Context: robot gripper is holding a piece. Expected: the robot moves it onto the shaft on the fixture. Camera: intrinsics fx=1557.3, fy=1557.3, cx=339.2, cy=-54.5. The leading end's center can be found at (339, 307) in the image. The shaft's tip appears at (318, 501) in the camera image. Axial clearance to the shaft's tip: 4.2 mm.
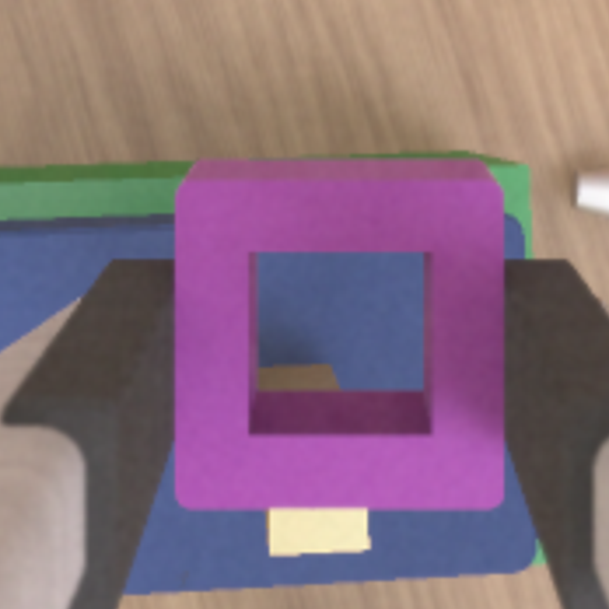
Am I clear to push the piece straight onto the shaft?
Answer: Not yet. Swing the piece's tail end 4° right and 5° toward the top of the picture, pivoting on its leading end. Move the piece 0.016 m toward the bottom of the picture. Then guide it straight on.
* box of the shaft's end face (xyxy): [267, 448, 368, 555]
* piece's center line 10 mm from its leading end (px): (339, 340)
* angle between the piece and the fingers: 0°
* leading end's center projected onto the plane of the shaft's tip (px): (335, 300)
